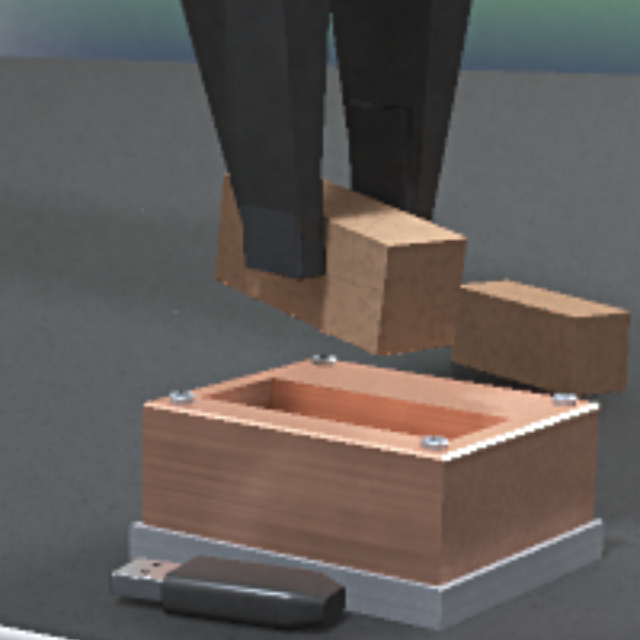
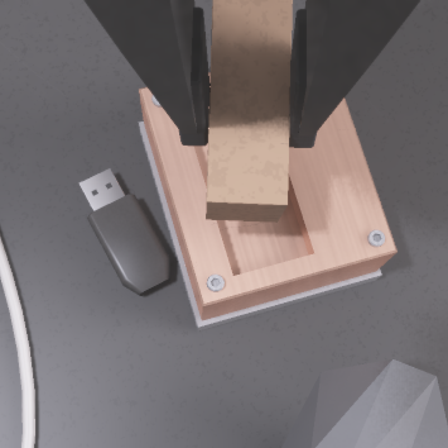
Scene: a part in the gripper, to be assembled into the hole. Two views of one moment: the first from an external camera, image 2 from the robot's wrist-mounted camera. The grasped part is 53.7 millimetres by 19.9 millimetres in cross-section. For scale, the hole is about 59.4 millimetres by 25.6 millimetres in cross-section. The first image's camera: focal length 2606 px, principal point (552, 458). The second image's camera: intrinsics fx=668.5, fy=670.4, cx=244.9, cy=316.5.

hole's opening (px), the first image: (355, 408)
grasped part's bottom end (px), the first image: (331, 312)
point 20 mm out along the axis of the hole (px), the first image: (358, 311)
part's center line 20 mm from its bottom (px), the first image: (341, 216)
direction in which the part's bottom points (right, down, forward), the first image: [-0.13, 0.94, 0.32]
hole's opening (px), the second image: (245, 173)
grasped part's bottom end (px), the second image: (244, 125)
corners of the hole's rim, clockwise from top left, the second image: (178, 95), (257, 76), (314, 253), (233, 276)
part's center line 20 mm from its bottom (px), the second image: (249, 98)
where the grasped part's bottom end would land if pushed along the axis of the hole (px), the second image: (239, 153)
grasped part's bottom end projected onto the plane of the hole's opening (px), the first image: (329, 403)
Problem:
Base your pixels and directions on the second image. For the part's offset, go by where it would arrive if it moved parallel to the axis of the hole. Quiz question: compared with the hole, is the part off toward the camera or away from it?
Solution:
Away from it
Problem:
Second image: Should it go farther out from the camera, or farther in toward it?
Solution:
Farther in toward the camera, 5.9 mm.
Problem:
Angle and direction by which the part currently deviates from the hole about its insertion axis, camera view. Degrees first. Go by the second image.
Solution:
18° clockwise
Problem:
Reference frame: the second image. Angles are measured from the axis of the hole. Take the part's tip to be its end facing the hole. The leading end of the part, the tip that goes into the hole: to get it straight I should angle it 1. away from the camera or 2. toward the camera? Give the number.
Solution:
2
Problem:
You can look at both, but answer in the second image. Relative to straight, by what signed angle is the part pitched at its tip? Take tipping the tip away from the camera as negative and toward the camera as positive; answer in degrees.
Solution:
-7°
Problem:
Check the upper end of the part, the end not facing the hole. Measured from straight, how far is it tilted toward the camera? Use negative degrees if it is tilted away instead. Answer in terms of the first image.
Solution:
6°
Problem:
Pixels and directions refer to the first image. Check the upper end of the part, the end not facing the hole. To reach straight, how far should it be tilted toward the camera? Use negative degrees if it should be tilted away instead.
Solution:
-6°
